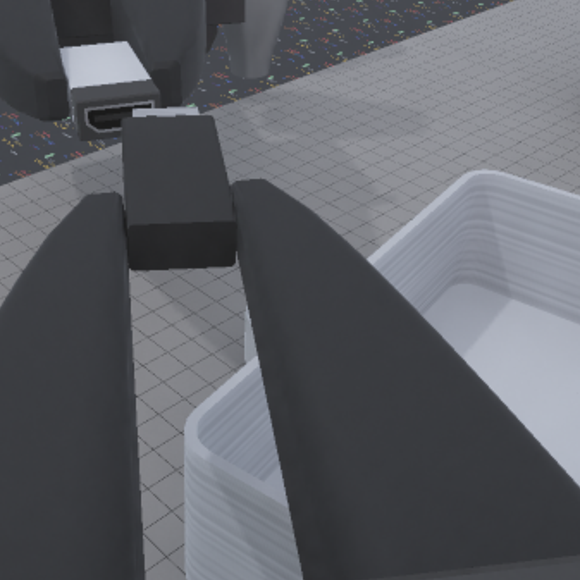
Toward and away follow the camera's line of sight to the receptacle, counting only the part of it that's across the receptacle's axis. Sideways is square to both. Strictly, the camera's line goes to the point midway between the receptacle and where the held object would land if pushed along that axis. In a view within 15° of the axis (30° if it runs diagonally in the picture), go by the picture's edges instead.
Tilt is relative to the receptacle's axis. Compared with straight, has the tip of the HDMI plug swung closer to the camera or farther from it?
closer
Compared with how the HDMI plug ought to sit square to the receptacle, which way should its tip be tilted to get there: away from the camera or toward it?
Away from the camera
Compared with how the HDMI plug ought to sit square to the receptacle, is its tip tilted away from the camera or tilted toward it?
Toward it
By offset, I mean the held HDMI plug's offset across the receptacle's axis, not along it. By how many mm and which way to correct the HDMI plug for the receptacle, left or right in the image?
9 mm left
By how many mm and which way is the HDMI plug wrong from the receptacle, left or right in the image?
9 mm right
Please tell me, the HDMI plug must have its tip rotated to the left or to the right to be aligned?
To the left.
